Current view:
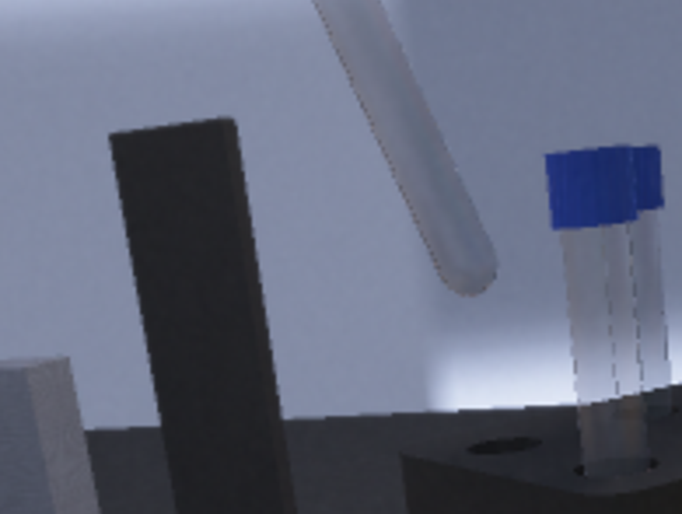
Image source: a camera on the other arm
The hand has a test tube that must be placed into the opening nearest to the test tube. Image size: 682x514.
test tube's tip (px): [480, 292]
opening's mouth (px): [504, 445]
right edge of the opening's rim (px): [542, 441]
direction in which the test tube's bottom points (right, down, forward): [0.42, 0.90, 0.12]
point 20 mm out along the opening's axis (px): [491, 334]
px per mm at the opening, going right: 5.6
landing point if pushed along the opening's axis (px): [497, 446]
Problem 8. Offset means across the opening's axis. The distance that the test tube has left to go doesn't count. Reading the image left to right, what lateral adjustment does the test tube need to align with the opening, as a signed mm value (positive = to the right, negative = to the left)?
+1 mm
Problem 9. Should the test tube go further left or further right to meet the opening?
right
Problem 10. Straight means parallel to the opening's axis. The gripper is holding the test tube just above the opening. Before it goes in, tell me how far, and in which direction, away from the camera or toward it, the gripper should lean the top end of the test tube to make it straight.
8.1 degrees, toward the camera
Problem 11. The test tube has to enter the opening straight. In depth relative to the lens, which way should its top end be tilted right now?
Toward the lens
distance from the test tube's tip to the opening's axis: 1 mm
